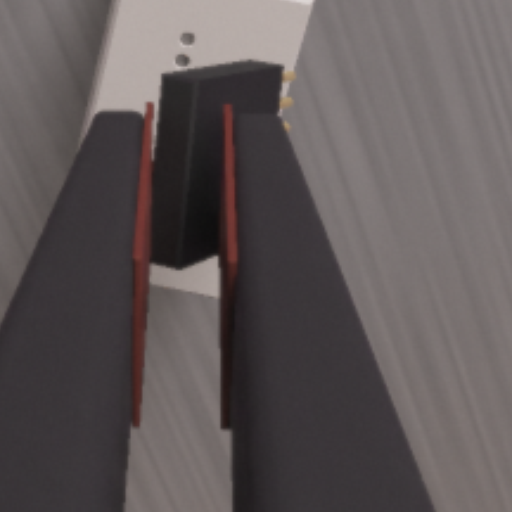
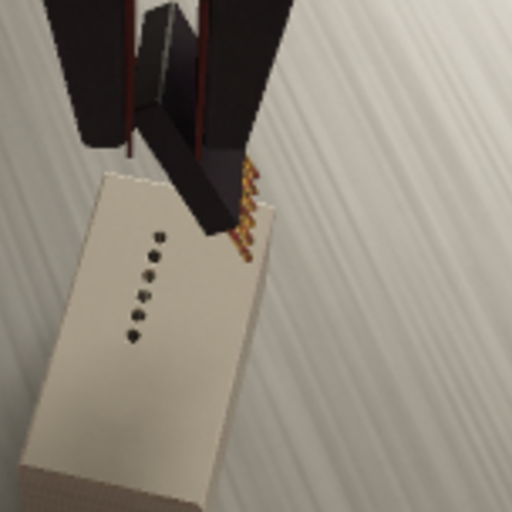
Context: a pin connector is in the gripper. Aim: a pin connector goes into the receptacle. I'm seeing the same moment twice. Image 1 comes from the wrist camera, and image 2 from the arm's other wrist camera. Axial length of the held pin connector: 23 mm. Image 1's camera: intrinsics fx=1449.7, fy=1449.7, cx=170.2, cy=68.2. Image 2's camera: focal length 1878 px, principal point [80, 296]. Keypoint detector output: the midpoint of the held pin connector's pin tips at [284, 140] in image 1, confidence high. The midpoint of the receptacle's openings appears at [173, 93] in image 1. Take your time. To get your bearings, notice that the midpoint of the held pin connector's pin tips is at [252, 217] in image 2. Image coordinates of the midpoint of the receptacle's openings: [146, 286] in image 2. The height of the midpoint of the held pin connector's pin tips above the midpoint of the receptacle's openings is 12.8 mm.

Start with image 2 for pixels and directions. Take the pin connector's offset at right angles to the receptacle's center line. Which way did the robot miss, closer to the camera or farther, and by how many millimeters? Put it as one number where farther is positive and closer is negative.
+1.8 mm
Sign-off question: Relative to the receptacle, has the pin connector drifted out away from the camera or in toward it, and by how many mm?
Out away from the camera, 1.8 mm
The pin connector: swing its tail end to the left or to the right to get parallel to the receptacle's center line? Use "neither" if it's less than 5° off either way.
Right
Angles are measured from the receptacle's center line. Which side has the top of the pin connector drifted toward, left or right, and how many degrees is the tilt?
Left, 29°
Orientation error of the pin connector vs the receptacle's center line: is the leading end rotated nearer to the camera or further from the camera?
Nearer
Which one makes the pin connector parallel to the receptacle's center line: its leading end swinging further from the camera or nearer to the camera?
Further
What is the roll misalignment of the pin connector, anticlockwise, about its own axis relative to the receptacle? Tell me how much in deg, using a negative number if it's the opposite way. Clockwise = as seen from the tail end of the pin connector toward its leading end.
12
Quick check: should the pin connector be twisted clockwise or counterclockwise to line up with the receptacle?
clockwise
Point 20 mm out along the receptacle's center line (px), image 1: [169, 185]
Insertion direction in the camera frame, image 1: [0.02, -0.41, 0.91]
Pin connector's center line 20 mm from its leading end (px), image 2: [164, 76]
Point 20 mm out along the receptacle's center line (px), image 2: [147, 189]
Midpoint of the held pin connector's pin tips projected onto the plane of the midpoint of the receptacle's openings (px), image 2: [246, 277]
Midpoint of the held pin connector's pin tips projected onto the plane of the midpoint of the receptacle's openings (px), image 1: [278, 84]
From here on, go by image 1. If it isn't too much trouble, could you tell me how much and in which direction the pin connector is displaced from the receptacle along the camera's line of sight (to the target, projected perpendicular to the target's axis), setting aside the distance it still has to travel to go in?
0.7 mm toward the camera
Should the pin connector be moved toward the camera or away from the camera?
away from the camera
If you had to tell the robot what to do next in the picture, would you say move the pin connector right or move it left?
I'd say move it left.
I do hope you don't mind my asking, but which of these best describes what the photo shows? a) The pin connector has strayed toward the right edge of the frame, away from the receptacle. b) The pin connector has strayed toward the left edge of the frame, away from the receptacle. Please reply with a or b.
a
